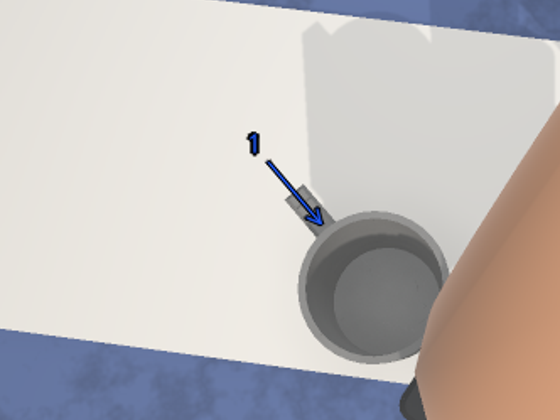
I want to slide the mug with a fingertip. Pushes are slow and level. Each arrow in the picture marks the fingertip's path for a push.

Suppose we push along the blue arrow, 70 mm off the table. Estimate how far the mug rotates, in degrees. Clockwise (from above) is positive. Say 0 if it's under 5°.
0
